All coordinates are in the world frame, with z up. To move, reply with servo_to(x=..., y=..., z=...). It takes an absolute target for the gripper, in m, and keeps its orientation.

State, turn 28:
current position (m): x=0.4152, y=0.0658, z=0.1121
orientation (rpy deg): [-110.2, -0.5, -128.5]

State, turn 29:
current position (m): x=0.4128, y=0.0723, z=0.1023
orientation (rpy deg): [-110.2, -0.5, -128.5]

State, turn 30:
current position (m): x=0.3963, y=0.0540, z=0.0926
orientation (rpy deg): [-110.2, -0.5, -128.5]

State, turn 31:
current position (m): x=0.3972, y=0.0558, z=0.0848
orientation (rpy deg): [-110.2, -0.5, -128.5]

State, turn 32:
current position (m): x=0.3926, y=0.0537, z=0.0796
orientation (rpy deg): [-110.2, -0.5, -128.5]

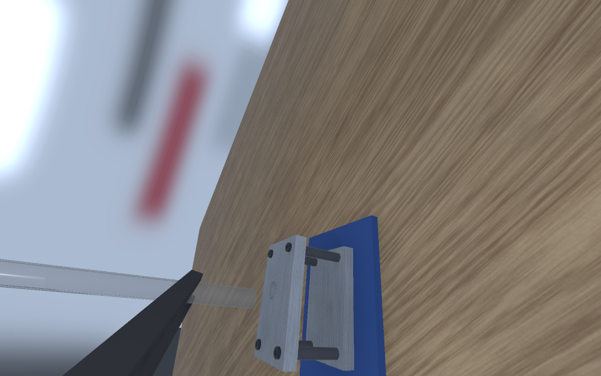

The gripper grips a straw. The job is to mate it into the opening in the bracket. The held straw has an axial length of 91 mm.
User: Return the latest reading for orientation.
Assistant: [-110.2, -0.5, -128.5]
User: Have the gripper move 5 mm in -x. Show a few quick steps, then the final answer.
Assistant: Now at x=0.3926, y=0.0537, z=0.0796
Move by x=-0.0050, y=0.0000, z=0.0000
x: 0.3926 - 0.0050 = 0.3876
y: 0.0537 + 0.0000 = 0.0537
z: 0.0796 + 0.0000 = 0.0796
=> servo_to(x=0.3876, y=0.0537, z=0.0796)
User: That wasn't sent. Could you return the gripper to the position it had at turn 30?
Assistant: servo_to(x=0.3963, y=0.0540, z=0.0926)
